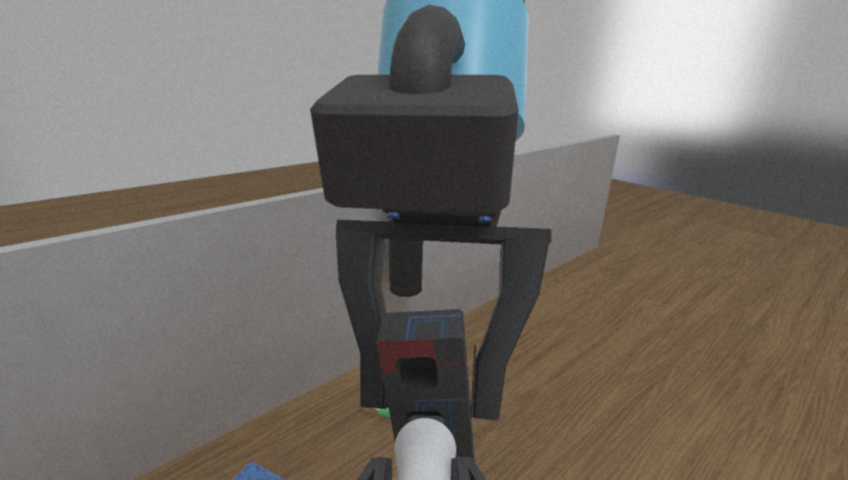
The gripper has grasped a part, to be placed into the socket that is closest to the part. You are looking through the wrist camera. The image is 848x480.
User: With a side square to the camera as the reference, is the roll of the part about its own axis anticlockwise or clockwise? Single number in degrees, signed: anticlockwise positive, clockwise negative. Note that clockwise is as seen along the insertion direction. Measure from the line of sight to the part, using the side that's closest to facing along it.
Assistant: 2
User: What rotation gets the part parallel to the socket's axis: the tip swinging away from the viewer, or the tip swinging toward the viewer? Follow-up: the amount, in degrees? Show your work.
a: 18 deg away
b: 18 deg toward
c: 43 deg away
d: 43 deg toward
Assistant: If it were straight, the part would be seen about 49° from end-on
It's seen about 31° from end-on
Its rear end leans 49 - 31 = 18° toward the viewer, so its tip points away from the viewer
So: b
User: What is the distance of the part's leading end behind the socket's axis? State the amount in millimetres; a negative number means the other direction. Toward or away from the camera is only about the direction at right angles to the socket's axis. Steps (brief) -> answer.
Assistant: Tip at (426, 431), socket at (424, 425)
Gap along the axis ≈ 5.9 mm
Pushed straight in, it lands at (426, 418)
Its miss has a component of 7.0 px toward the viewer
Scale that way ≈ 1.98 px/mm
Offset = 7.0 / 1.98 = 3.5 mm
So: -3.5
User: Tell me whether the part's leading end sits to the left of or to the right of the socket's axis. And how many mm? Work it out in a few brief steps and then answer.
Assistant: Tip at (426, 431), socket at (424, 425)
Gap along the axis ≈ 5.9 mm
Pushed straight in, it lands at (426, 418)
Its miss has a component of 2.2 px to the right
Scale that way ≈ 2.72 px/mm
Offset = 2.2 / 2.72 = 0.8 mm
So: 0.8 mm right
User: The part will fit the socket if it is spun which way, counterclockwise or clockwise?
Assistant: counterclockwise
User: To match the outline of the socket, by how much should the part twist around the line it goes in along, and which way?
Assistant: Anticlockwise, 6°.
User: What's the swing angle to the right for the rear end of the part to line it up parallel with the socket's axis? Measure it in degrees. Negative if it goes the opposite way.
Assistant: -1
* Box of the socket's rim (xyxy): [402, 410, 445, 439]
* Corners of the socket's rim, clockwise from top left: (402, 411), (441, 410), (445, 438), (407, 439)
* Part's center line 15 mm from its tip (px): (424, 457)
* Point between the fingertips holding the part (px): (421, 463)
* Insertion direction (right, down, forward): [0.06, -0.43, 0.90]
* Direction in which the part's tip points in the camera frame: [0.04, -0.13, 0.99]
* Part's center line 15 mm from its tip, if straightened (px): (423, 469)
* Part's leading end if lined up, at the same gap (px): (423, 438)
